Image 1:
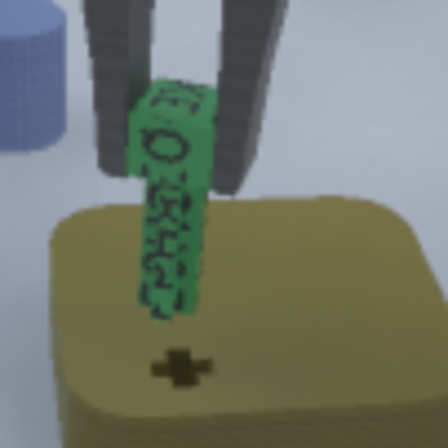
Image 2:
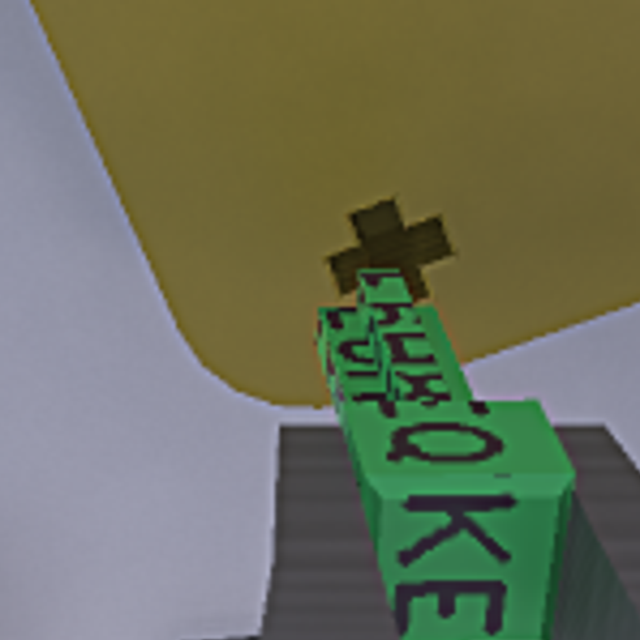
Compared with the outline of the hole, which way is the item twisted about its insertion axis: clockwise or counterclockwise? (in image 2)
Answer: It's twisted clockwise.
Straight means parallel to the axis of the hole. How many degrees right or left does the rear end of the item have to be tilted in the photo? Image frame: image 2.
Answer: 2° left.
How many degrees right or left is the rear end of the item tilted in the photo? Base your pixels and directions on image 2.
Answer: 2° right.
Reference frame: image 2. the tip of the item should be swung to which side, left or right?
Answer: right
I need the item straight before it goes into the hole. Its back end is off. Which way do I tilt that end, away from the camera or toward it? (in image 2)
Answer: Away from the camera.
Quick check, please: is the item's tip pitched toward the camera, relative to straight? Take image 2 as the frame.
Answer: No
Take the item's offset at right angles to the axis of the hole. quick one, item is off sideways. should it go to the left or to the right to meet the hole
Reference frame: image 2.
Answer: to the right
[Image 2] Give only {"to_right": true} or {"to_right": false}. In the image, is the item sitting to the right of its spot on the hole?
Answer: {"to_right": false}
